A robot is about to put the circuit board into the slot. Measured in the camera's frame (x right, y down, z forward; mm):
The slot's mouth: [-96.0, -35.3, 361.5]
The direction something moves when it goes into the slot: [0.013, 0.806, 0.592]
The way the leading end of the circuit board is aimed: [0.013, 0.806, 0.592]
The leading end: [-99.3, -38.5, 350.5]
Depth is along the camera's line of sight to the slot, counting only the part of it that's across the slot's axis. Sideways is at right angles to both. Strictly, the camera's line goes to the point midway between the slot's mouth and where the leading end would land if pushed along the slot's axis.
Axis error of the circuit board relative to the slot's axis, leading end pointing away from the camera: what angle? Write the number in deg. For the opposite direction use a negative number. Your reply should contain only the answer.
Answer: 0

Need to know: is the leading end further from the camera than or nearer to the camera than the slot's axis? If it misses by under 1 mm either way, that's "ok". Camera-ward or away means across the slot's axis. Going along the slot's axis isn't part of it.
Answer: Nearer

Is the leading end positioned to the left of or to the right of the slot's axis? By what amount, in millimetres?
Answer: Left, 5.2 mm
